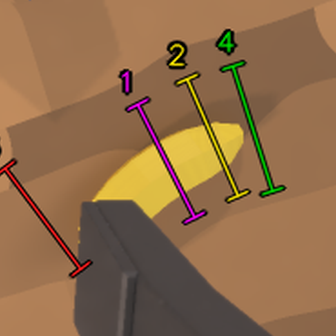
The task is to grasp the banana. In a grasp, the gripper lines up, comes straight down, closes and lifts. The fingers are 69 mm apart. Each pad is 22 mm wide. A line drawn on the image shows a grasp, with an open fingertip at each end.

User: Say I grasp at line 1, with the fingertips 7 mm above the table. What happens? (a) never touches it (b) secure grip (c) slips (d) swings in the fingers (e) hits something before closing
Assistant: b
